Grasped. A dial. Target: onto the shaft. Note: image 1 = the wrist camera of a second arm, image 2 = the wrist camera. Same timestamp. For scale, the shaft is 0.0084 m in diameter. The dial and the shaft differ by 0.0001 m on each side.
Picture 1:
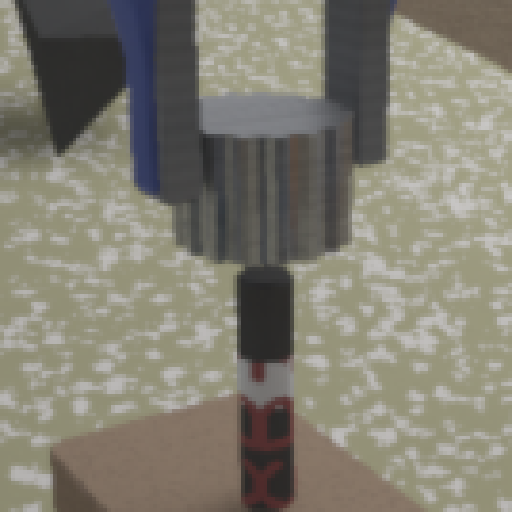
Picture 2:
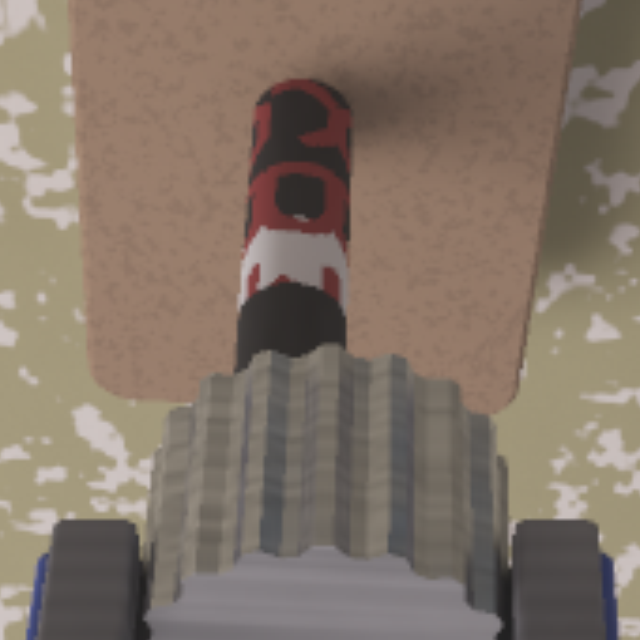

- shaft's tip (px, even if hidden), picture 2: [286, 439]
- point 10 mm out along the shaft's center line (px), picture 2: [280, 542]
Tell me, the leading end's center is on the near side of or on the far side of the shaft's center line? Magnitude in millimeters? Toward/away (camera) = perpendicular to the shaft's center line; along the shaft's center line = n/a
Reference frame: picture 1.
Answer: 6.5 mm to the near side
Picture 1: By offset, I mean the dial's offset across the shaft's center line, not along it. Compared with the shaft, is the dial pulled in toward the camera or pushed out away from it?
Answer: Pulled in
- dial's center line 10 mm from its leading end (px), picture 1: [262, 164]
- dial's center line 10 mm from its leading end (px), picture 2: [326, 583]
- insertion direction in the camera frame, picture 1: [-0.04, 0.92, 0.38]
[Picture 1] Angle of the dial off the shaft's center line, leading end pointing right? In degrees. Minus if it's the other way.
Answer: 0
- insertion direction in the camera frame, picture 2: [0.00, -0.77, 0.64]
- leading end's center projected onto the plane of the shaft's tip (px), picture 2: [333, 388]
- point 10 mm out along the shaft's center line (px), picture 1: [263, 207]
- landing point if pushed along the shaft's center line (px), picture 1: [264, 290]
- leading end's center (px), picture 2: [330, 472]
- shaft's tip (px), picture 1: [264, 273]
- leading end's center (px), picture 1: [263, 235]
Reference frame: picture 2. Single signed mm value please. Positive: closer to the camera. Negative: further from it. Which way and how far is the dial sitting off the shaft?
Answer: 5.6
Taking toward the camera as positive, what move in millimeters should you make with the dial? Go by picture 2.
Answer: -5.6 mm
